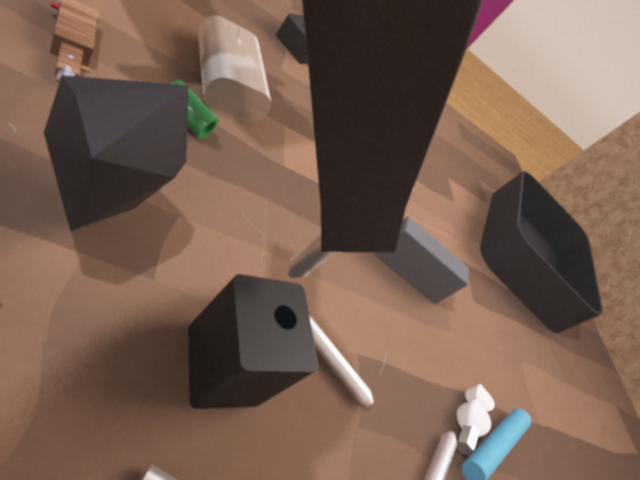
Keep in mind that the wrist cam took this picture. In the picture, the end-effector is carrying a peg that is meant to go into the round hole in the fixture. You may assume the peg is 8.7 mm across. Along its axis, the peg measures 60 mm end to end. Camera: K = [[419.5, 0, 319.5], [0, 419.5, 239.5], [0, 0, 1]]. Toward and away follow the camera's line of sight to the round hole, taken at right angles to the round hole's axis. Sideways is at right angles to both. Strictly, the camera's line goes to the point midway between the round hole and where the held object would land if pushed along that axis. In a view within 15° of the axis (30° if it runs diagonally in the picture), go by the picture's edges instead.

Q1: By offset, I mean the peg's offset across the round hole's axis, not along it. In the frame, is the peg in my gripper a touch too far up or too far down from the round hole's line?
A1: up
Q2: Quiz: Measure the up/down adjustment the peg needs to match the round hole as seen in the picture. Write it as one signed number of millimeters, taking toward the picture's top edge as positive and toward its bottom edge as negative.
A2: -11.1 mm
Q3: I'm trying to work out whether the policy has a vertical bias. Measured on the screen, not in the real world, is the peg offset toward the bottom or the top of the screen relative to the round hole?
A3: Top
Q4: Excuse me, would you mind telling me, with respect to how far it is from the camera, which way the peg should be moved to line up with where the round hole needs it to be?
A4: Nearer the camera
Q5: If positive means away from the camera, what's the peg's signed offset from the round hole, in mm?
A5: +7.4 mm
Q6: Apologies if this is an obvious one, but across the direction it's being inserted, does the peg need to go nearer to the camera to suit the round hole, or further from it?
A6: nearer
